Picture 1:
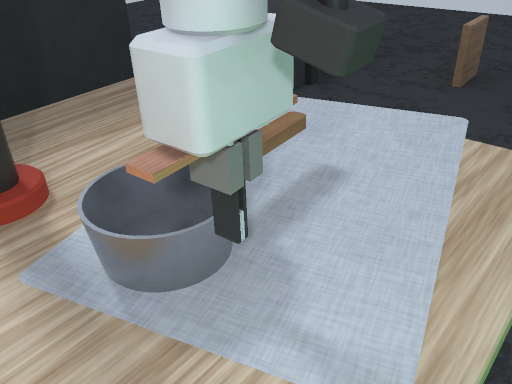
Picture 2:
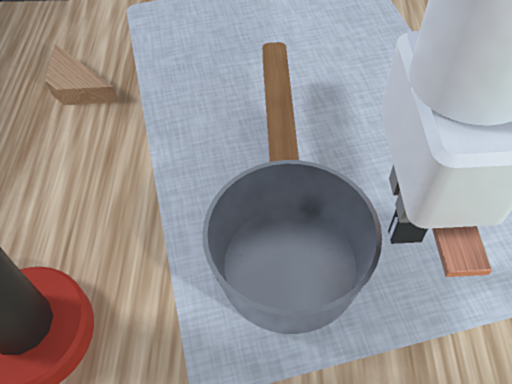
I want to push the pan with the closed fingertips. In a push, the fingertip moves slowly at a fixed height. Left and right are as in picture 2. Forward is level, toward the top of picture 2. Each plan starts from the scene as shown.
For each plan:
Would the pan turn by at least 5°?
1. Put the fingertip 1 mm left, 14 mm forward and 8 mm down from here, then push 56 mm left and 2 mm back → No.
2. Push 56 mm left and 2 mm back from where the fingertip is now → Yes.
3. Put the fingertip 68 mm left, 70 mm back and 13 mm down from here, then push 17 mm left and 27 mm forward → Yes.
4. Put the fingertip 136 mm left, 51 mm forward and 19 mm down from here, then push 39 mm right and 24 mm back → No.
